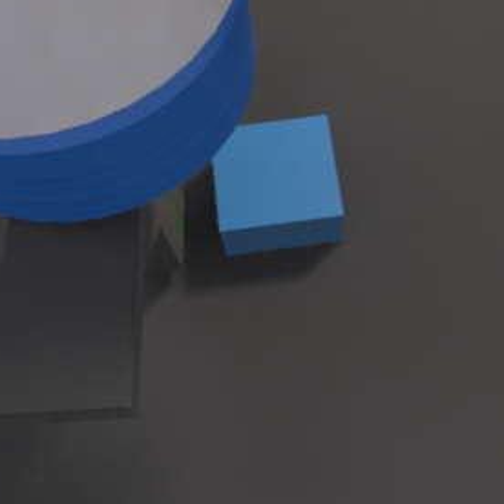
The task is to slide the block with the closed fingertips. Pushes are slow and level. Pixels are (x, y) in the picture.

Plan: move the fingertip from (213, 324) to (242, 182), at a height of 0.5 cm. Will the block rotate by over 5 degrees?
Yes
